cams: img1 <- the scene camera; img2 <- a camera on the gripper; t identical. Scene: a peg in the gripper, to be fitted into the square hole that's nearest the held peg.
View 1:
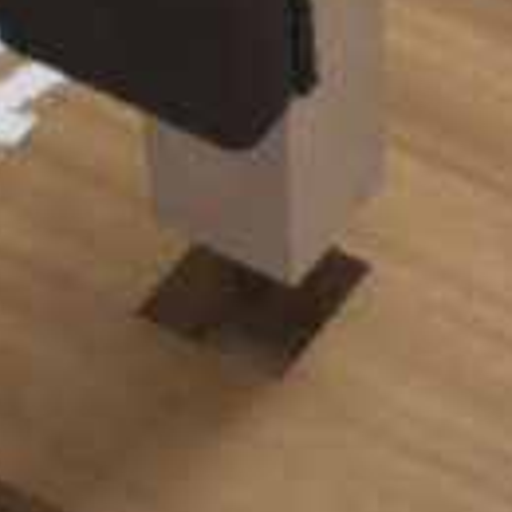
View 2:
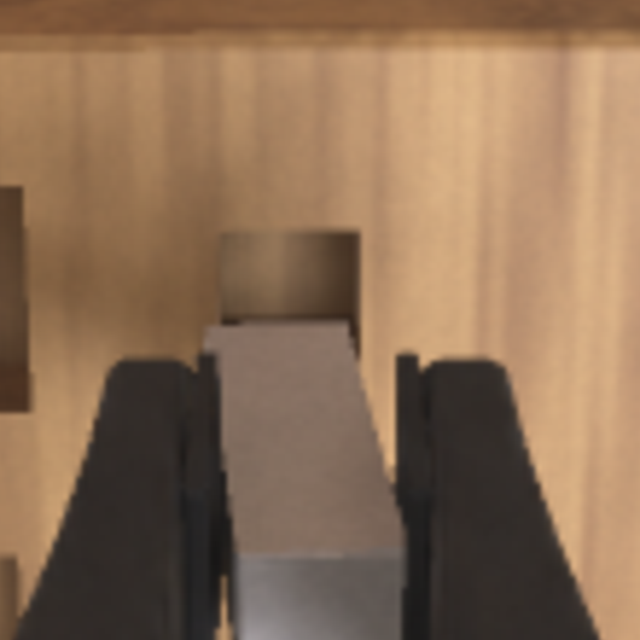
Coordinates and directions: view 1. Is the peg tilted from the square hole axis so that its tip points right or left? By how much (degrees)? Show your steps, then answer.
Tip at [269, 204]
10 mm back along its center line: [263, 84]
If it were straight, that would be at [259, 91]
The difference has a component of 4.8 px right
At about 17.52 px/mm, that's 4.8 / 17.52 = 0.3 mm
Its rear end leans asin(0.3 / 10) = 2° that way, so its tip points left
=> 2° left
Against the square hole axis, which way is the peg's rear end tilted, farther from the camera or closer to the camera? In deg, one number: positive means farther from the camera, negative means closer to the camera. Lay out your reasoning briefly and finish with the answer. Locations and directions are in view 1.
Tip at [269, 204]
10 mm back along its center line: [263, 84]
If it were straight, that would be at [259, 91]
The difference has a component of 6.9 px farther from the camera
At about 13.09 px/mm, that's 6.9 / 13.09 = 0.5 mm
Its rear end leans asin(0.5 / 10) = 3° that way, so its tip points closer to the camera
=> 3
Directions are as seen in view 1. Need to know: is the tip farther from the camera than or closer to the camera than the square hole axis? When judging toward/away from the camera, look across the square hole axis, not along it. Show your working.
View 1: tip at [269, 204], square hole at [253, 289]
View 2: tip at [276, 386], square hole at [290, 298]
Let g be the gap along the axis, d the offset away from view 1's camera, and s the offset to the right in view 1
s ≈ 1.5 mm
In view 1 it looks 4.9 mm out along the axis: 0.63 g + 0.78 d = 4.9
In view 2 it looks 6.3 mm out along the axis: 0.35 g - 0.54 d + 0.77 s = 6.3
Solving: g = 10.9 mm, d = -2.5 mm
=> closer
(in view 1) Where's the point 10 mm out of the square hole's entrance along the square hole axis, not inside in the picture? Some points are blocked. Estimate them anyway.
[243, 185]
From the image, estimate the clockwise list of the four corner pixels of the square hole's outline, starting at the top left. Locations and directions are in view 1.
[229, 198], [373, 265], [279, 384], [133, 313]
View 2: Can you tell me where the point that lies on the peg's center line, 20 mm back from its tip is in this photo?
[297, 499]
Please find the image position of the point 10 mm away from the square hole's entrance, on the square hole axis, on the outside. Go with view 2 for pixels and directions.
[292, 346]
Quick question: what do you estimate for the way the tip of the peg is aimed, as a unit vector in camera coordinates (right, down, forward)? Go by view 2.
[-0.05, -0.35, 0.93]
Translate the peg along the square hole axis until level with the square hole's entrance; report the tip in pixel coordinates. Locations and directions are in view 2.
[274, 331]
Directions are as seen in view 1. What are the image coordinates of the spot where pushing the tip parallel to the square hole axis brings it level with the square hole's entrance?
[279, 320]
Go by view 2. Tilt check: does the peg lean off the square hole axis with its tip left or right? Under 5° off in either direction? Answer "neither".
neither
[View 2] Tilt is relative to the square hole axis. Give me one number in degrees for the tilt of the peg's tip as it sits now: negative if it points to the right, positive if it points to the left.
+3°
